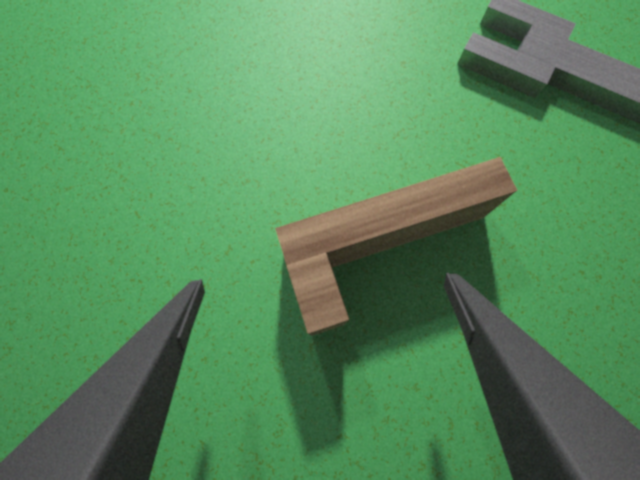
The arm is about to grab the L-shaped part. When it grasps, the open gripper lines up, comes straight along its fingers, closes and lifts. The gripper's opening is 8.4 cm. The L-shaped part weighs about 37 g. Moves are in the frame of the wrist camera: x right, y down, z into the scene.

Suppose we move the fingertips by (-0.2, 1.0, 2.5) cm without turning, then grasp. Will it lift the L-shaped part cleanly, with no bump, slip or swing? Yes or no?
Yes
